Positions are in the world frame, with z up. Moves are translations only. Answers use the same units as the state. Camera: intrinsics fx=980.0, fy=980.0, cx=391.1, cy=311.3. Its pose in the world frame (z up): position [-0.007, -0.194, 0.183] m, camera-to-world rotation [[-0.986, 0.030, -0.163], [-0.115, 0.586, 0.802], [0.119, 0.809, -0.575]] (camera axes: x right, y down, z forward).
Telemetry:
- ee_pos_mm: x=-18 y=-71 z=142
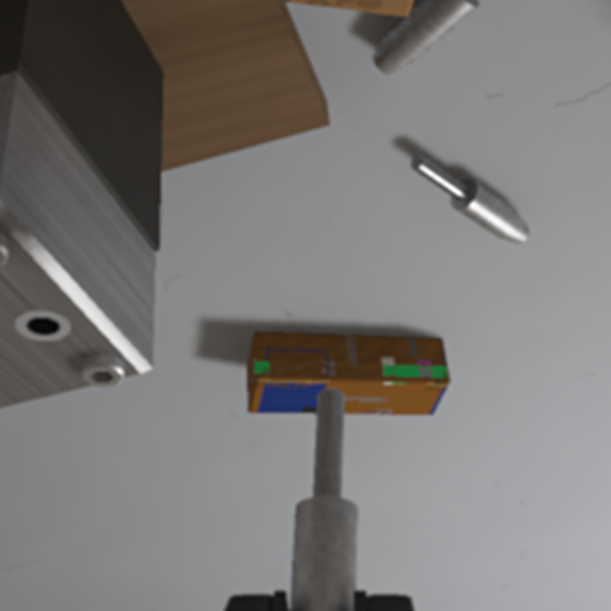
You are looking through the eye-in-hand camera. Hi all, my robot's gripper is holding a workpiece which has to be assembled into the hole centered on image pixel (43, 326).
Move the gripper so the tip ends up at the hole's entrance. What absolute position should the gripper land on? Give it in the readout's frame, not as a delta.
x=22 y=-76 z=132
